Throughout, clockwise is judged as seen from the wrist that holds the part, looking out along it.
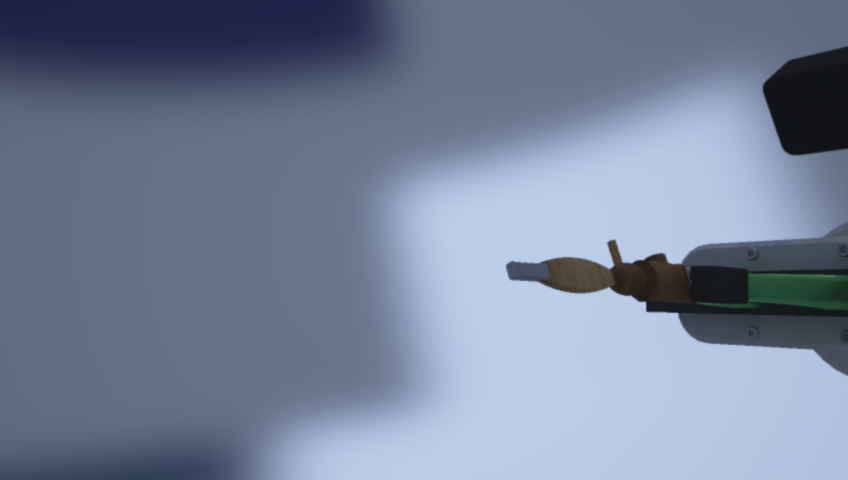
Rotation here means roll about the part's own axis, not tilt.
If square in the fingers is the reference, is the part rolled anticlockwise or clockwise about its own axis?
clockwise
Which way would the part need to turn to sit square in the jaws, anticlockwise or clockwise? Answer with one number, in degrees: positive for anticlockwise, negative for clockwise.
22
